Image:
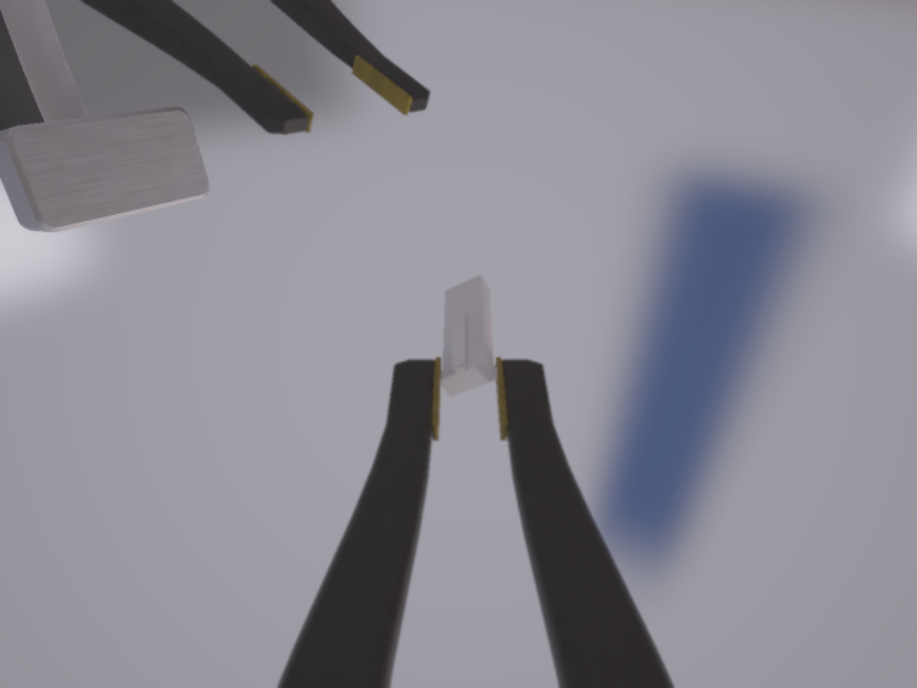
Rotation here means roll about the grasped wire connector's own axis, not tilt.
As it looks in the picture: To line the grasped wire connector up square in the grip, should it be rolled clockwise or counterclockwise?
clockwise
